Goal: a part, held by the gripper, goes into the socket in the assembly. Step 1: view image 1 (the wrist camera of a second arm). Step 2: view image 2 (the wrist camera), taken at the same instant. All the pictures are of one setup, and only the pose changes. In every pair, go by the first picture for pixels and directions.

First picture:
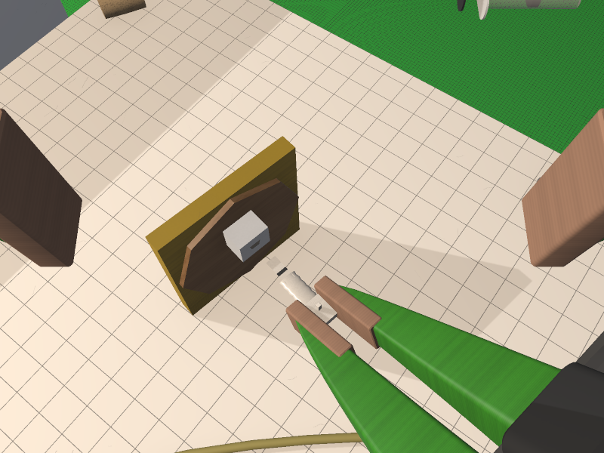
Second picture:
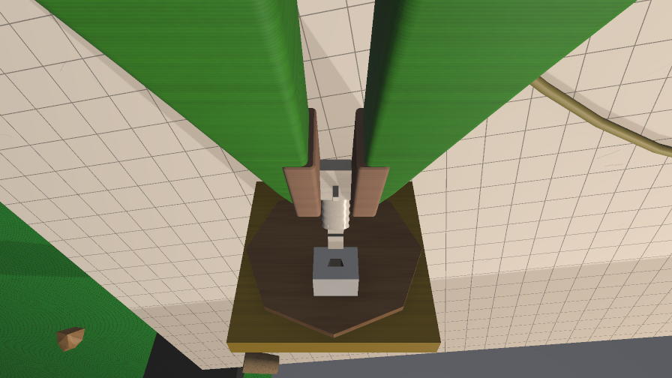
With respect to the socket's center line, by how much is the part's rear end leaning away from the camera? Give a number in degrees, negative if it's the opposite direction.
0.0
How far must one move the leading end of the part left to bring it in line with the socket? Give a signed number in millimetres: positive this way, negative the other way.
0.0
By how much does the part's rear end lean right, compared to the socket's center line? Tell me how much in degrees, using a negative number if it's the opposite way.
0.0
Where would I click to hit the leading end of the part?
(270, 260)

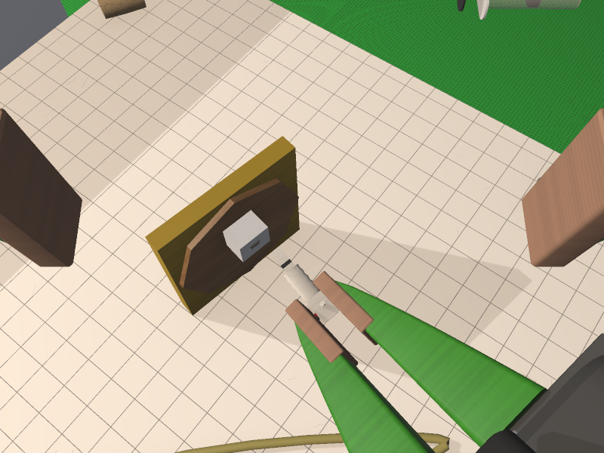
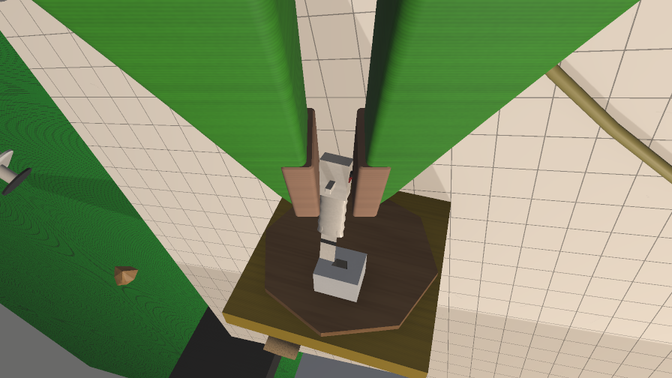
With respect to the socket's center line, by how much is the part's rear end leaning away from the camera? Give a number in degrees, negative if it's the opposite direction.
11.6
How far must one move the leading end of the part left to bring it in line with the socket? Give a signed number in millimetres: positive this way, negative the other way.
4.5
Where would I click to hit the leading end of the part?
(274, 250)

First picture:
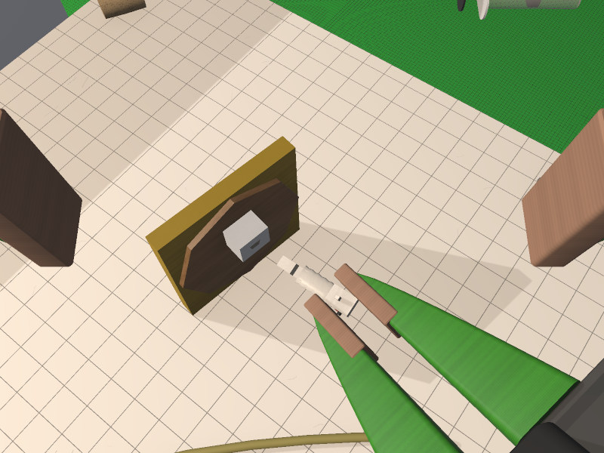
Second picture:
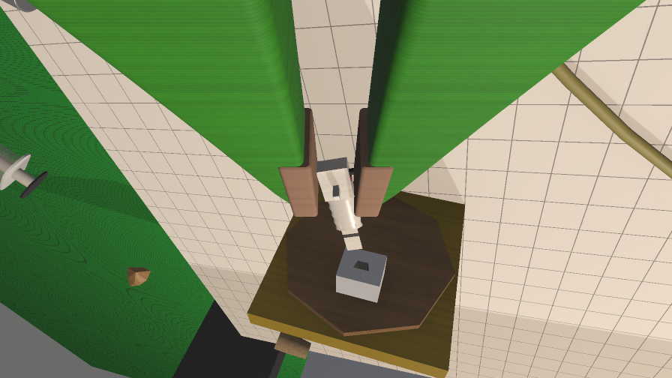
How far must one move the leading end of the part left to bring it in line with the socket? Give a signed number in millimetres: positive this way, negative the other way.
3.4
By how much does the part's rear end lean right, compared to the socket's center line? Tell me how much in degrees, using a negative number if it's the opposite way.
11.7
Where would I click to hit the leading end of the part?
(280, 260)

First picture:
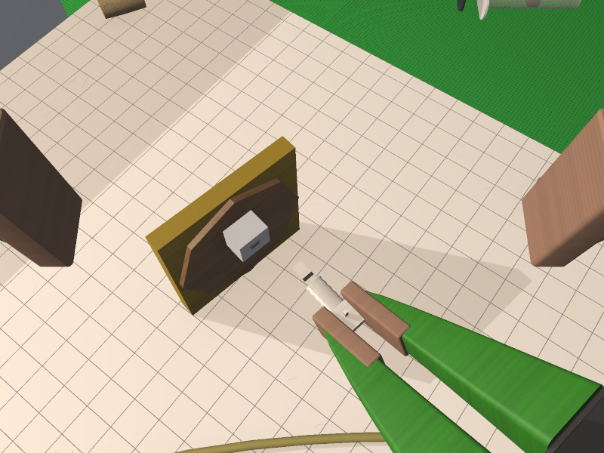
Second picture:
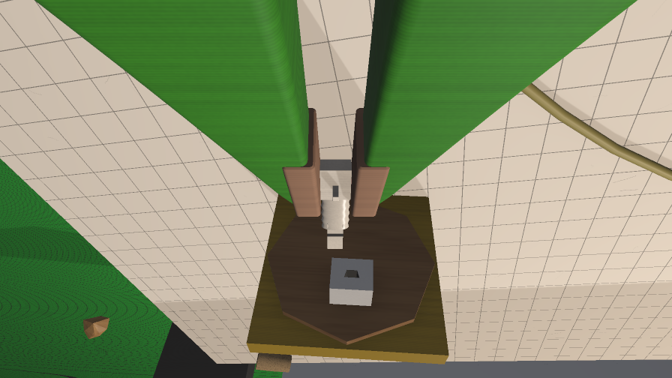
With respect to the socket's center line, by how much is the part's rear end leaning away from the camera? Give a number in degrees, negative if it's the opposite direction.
0.0
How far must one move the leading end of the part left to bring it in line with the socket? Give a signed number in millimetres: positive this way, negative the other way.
7.3
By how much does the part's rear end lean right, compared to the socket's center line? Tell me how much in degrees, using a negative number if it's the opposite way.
-0.5
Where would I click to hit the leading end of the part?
(296, 265)
